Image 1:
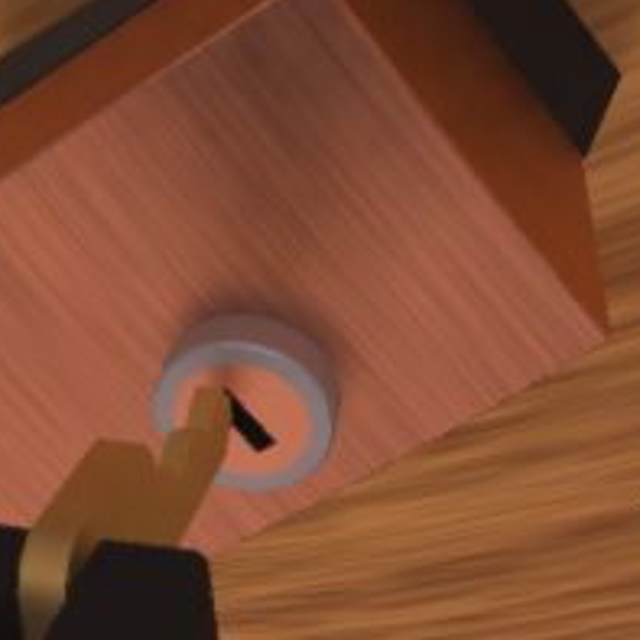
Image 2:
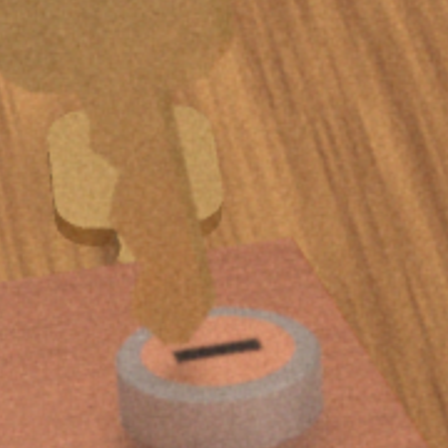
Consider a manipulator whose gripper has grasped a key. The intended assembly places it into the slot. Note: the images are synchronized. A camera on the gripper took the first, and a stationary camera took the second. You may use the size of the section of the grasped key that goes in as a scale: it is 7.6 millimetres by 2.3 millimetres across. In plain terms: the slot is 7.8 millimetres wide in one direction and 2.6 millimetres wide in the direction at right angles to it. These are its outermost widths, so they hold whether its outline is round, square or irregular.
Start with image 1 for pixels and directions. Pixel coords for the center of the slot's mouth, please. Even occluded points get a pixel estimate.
(242, 420)
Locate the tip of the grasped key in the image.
(219, 407)
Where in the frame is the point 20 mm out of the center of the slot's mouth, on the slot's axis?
(209, 546)
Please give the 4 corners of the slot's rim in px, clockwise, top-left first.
(206, 398), (226, 387), (277, 442), (257, 453)
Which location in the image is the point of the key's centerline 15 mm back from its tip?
(176, 480)
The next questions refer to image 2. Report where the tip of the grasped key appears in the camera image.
(180, 338)
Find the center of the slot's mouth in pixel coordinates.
(217, 350)
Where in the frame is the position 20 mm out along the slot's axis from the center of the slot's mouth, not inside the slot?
(204, 139)
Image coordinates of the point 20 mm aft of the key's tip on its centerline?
(131, 132)
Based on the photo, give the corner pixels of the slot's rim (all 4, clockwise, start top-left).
(171, 351), (257, 337), (264, 349), (177, 363)
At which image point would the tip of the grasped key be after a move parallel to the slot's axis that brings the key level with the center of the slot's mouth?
(181, 355)
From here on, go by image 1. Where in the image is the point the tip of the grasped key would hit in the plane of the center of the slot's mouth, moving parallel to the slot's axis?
(222, 397)
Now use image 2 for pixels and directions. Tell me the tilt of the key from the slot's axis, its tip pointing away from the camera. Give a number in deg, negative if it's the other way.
1.1
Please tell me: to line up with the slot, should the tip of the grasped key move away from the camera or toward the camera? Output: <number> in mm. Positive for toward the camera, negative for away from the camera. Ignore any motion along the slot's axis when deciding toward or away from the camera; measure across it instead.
-1
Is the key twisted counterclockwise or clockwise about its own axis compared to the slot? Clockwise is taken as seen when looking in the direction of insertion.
clockwise
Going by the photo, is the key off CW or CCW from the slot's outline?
It's off 34.4° CW.
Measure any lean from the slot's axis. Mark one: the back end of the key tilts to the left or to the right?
left
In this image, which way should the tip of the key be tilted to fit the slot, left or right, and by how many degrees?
Left, 8.4 degrees
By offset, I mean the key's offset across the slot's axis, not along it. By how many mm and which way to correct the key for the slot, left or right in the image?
3 mm right
